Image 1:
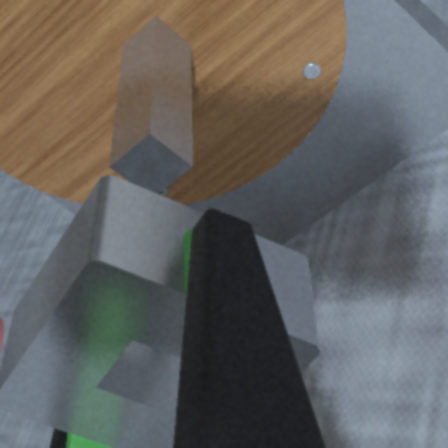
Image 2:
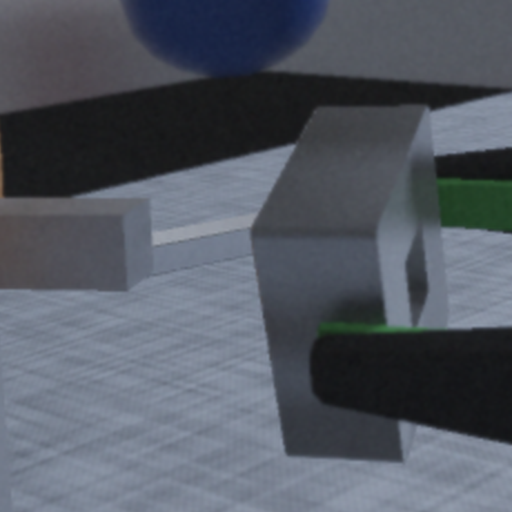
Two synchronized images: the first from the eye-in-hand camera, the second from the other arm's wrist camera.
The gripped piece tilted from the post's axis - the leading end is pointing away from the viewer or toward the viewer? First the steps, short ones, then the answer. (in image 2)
If it were straight, the gripped piece would be seen about 76° from end-on
It's seen about 74° from end-on
Its back end leans 76 - 74 = 2° toward the viewer, so its leading end points away from the viewer
=> away
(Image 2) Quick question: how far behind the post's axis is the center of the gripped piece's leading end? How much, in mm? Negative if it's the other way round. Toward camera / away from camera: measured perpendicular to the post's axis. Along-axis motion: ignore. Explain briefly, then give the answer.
Image 2: leading end at x=302, y=274, post at x=139, y=243
Image 1: leading end at x=156, y=286, post at x=151, y=167
Let g be the gap along the axis, d the offset away from image 2's camera, and s the offset downward in image 2
s ≈ 4.4 mm
In image 2 it looks 24.4 mm out along the axis: 0.94 g + 0.35 d = 24.4
In image 1 it looks 2.0 mm across the axis (right is positive): 0.84 d + 0.55 s = 2.0
Solving: g = 26.1 mm, d = -0.5 mm
=> -0.5
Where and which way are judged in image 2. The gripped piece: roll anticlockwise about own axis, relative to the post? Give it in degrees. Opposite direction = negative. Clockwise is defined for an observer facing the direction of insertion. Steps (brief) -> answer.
Across its leading end, its midline runs from x=286, y=160 to x=318, y=381
Matched to the post, that would run from x=296, y=147 to x=308, y=399
So it's rolled about 17° anticlockwise
=> 17
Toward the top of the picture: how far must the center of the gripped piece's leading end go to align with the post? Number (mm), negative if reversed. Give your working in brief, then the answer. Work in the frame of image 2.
Leading end at x=302, y=274, post at x=139, y=243
Gap along the axis ≈ 26.2 mm
Pushed straight on, it lands at x=137, y=272
Its miss has a component of 28.6 px toward the bottom of the picture
Scale that way ≈ 6.56 px/mm
Offset = 28.6 / 6.56 = 4.4 mm
=> 4.4
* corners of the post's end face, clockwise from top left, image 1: x=109, y=167, x=150, y=133, x=192, y=166, x=151, y=199
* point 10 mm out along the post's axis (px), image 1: x=149, y=202
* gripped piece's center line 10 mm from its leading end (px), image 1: x=153, y=336
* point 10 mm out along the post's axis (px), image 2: x=201, y=244
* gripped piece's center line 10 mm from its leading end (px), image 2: x=367, y=276
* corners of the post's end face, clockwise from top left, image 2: x=123, y=215, x=149, y=198, x=154, y=270, x=127, y=291
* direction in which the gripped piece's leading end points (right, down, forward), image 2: [-0.97, 0.01, 0.24]
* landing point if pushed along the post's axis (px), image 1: x=160, y=182
